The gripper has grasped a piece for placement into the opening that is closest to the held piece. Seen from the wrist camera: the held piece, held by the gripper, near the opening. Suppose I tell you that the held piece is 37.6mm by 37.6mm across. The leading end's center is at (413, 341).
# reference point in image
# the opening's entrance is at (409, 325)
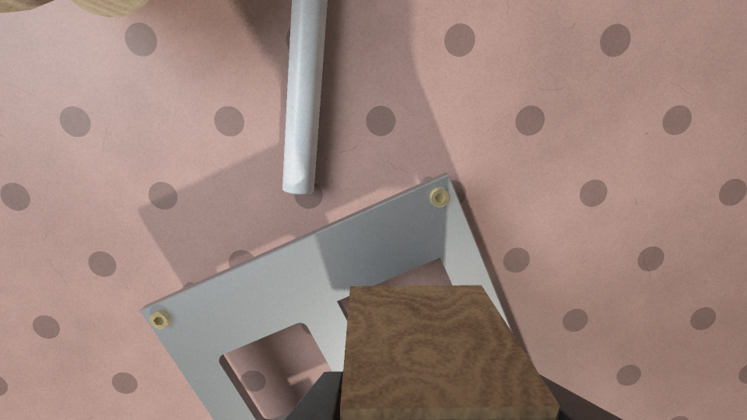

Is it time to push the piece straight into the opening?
Not yet. Turn the piece 24° anticlockwise, as seen from its back end. Shift the piece 6 mm further from the camera. Then guide it straight in.
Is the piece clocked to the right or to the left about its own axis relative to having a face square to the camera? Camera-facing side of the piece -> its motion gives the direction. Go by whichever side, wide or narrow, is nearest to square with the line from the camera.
Right
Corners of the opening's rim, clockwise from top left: (336, 301), (440, 257), (480, 348), (382, 387)
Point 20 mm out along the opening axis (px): (417, 360)
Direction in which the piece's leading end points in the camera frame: [-0.02, -0.25, 0.97]
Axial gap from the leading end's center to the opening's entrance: 19 mm
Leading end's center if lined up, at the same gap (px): (416, 359)
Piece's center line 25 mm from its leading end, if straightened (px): (426, 401)
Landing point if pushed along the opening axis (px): (407, 309)
